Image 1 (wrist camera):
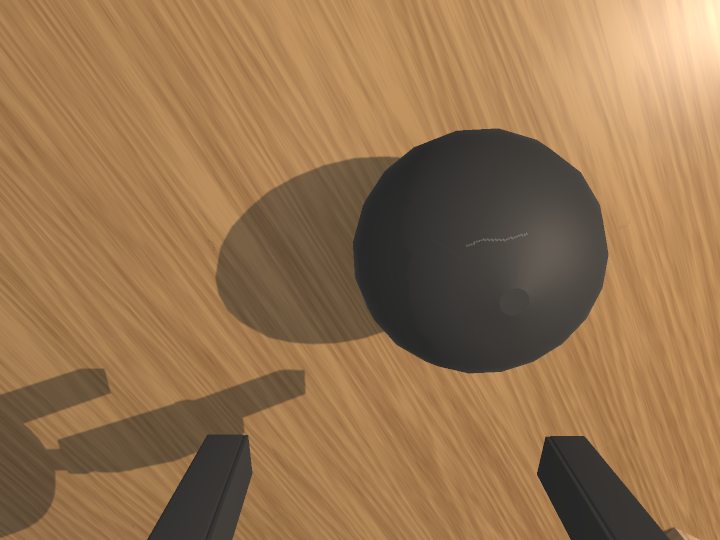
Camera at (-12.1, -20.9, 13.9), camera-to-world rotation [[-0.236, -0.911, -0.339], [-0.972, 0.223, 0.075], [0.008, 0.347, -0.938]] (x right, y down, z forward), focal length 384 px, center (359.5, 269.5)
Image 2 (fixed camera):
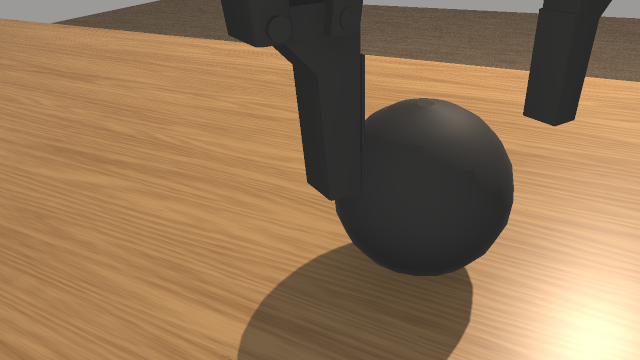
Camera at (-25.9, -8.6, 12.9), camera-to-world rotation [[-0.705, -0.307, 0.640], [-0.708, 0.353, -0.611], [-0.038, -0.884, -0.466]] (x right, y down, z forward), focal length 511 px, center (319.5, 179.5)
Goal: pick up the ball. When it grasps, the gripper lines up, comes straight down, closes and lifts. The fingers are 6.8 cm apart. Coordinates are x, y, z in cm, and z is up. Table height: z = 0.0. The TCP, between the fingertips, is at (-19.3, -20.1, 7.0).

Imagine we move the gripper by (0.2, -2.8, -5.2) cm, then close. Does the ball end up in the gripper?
No

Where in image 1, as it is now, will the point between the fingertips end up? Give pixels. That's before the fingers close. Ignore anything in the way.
(456, 317)

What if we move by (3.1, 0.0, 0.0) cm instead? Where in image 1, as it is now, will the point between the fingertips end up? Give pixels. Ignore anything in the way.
(366, 344)

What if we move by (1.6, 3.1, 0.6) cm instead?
(239, 449)

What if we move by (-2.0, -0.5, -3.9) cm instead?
(412, 404)
